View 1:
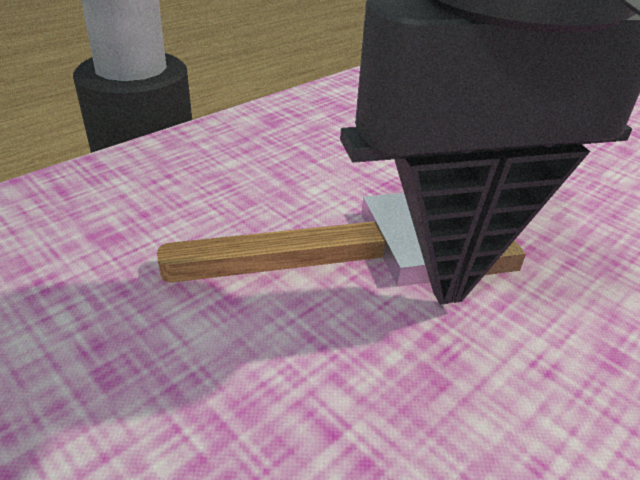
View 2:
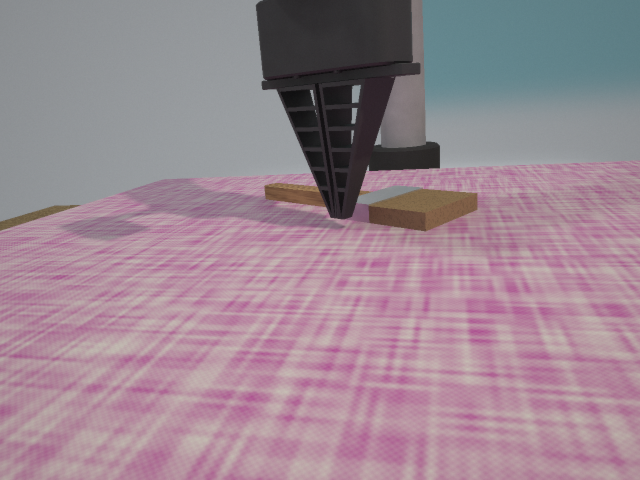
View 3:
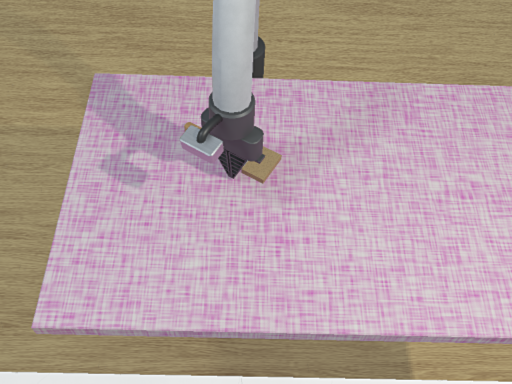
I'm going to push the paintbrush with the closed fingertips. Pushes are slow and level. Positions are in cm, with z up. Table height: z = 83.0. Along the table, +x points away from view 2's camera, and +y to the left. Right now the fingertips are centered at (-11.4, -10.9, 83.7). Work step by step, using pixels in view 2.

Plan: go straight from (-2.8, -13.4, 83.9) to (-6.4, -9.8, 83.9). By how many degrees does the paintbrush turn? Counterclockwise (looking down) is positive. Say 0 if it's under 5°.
Center of mass: (372, 201)
Path: (367, 189) to (324, 201)
Looking along the push, its line passes 2.6 cm right of the center of mass.
Pushing on the right turns it counterclockwise.
Answer: 26
